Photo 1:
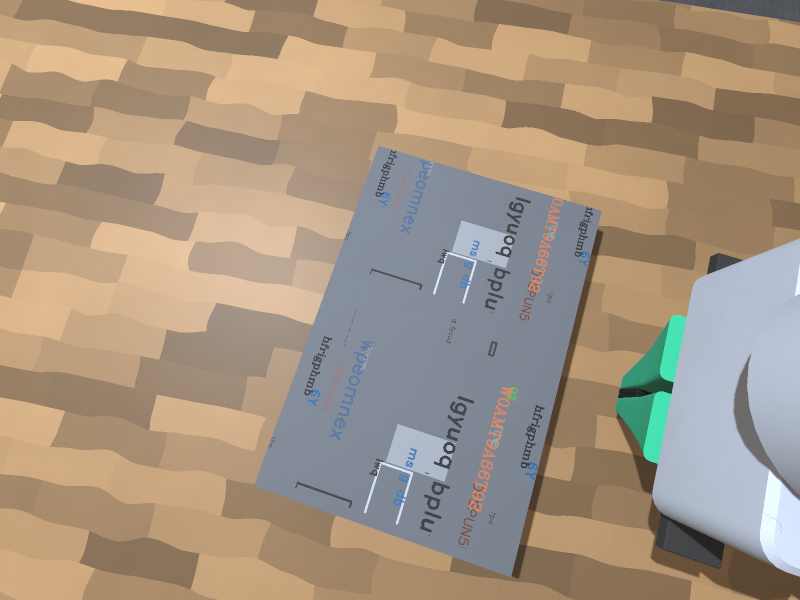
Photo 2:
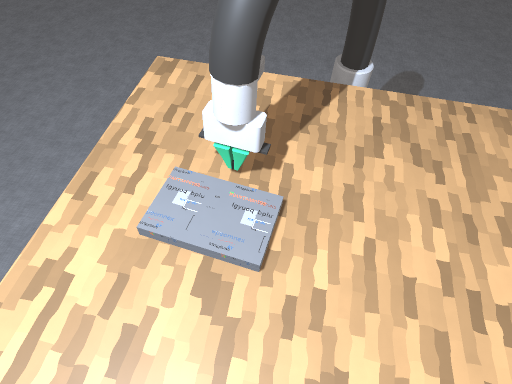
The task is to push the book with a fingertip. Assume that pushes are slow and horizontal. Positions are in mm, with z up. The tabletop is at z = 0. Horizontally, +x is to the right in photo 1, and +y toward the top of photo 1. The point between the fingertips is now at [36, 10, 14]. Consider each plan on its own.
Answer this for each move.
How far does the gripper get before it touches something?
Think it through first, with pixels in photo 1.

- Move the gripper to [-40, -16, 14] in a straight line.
Path of the gripper's tip: [634, 398] to [487, 450]
Height above the table: 14 mm to 14 mm
After 40 mm, a finger hits the book at [546, 431].
Answer: About 40 mm

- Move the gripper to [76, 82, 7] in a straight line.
Path of the gripper's tip: [634, 398] to [687, 265]
Height above the table: 14 mm to 7 mm
Nothing is in the way.
Answer: All the way

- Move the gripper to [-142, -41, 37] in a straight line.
Path of the gripper's tip: [634, 398] to [267, 517]
Height above the table: 14 mm to 37 mm
After 39 mm, a finger hits the book at [549, 421].
Answer: About 39 mm

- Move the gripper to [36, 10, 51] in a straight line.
Path of the gripper's tip: [634, 398] to [679, 399]
Height above the table: 14 mm to 51 mm
Nothing is in the way.
Answer: All the way

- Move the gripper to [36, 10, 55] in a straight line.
Path of the gripper's tip: [634, 398] to [684, 399]
Height above the table: 14 mm to 55 mm
Nothing is in the way.
Answer: All the way
